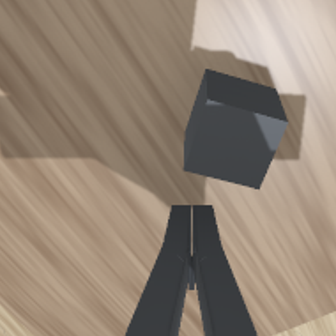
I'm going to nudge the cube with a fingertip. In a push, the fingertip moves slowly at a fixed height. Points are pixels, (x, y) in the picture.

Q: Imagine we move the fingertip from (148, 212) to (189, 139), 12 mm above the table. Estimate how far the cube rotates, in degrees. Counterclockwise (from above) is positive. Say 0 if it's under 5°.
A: -27
